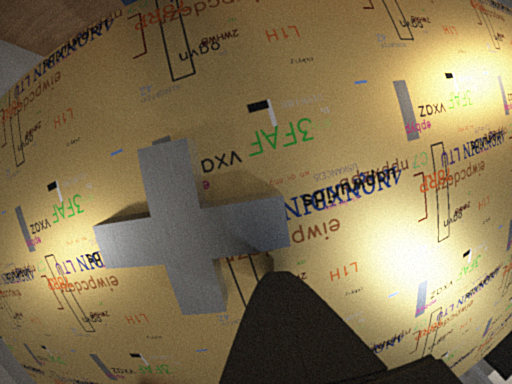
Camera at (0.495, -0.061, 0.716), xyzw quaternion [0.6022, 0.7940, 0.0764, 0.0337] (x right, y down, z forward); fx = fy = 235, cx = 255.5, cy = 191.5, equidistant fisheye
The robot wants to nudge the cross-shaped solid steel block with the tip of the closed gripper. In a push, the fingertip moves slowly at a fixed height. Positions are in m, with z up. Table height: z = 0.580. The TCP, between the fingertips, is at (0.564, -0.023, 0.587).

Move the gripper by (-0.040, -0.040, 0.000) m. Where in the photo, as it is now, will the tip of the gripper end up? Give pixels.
(230, 202)

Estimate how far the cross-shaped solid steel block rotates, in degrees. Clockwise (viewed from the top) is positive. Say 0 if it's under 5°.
-29

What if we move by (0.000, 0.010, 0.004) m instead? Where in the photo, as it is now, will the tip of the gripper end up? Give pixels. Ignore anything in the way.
(293, 285)

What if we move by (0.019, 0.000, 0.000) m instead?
(268, 302)

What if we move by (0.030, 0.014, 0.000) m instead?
(282, 317)

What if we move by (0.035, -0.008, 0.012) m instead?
(250, 329)
